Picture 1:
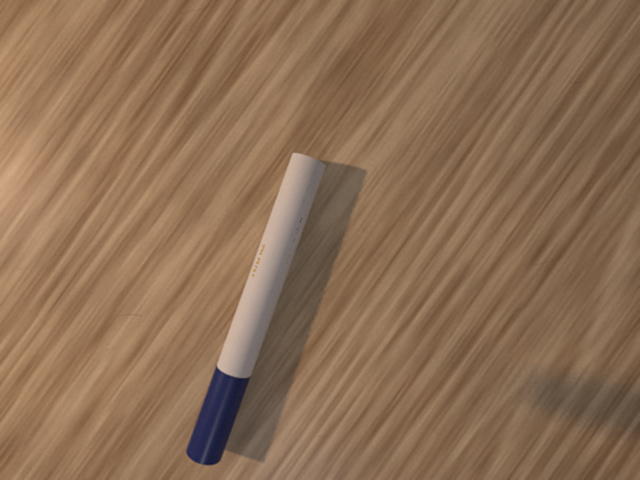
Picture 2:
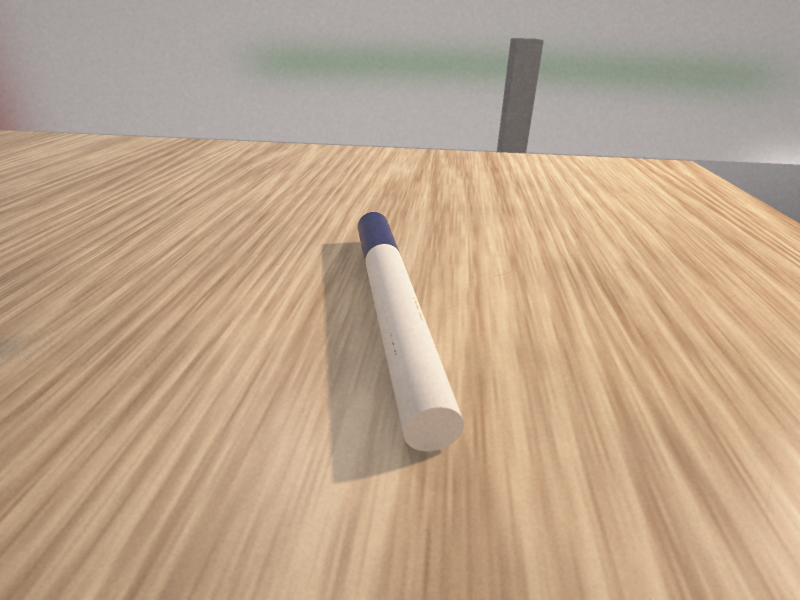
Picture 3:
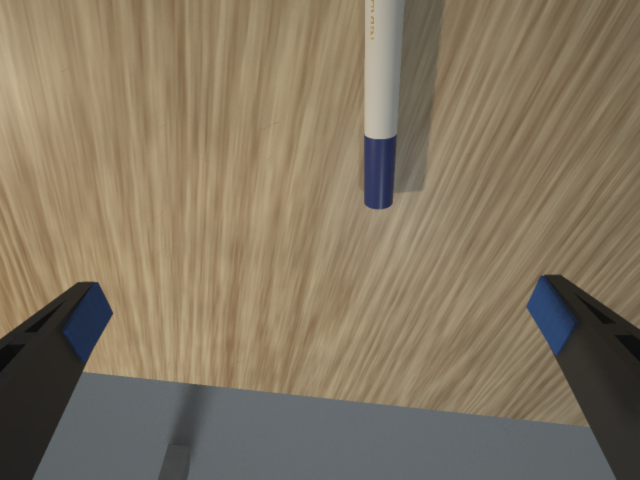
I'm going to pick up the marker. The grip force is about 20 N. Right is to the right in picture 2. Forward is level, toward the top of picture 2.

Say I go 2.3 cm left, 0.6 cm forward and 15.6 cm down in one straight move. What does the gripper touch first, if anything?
The table
